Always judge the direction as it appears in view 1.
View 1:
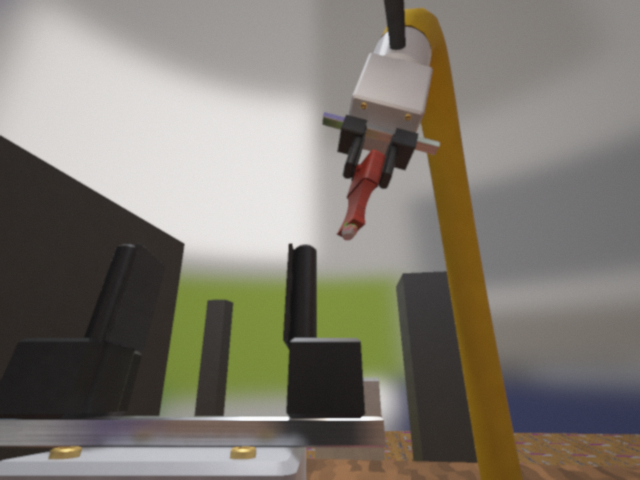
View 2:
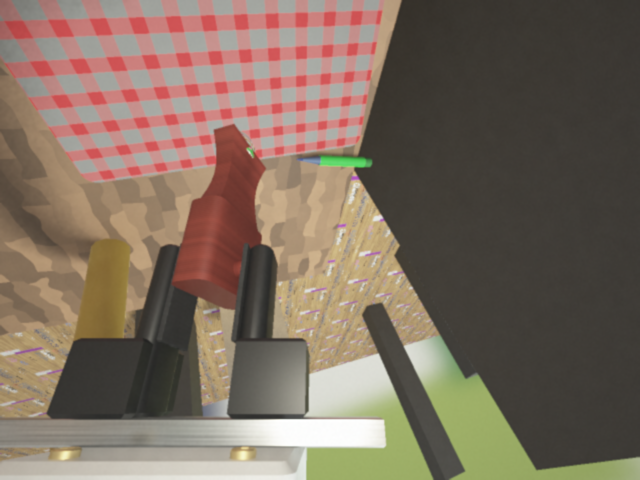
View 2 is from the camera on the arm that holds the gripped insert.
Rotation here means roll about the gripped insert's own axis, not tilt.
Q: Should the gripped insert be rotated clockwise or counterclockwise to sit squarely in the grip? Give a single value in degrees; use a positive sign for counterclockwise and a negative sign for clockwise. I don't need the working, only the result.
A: 18
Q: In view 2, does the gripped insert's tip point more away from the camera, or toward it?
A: away
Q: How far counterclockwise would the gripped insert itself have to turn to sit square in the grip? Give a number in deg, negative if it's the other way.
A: 18
